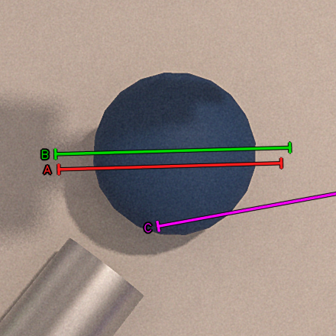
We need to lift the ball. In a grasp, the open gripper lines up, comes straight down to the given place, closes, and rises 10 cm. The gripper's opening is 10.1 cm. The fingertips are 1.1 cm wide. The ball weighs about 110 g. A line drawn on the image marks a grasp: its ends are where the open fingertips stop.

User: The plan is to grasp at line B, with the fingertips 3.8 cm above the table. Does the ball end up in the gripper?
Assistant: Yes.
